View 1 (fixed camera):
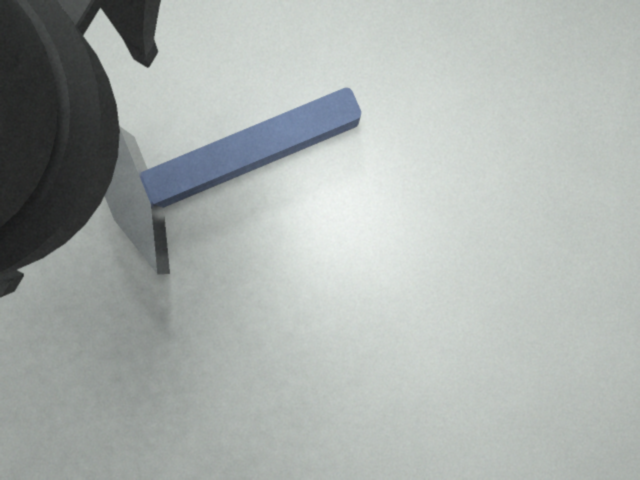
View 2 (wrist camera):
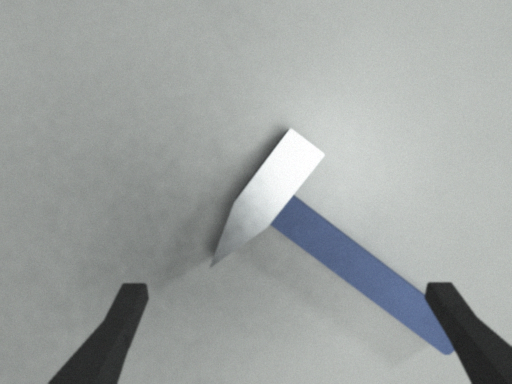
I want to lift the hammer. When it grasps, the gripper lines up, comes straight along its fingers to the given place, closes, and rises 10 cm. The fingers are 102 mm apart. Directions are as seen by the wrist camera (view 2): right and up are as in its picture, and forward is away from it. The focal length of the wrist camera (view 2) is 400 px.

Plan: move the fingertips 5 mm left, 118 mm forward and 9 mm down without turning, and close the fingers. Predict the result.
A finger hits the hammer on the way in.

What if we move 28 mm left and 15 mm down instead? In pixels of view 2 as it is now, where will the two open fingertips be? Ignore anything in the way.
(72, 330) and (349, 330)

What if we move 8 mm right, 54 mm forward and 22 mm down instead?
(193, 307) and (396, 307)

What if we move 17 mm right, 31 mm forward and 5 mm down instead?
(205, 284) and (435, 284)
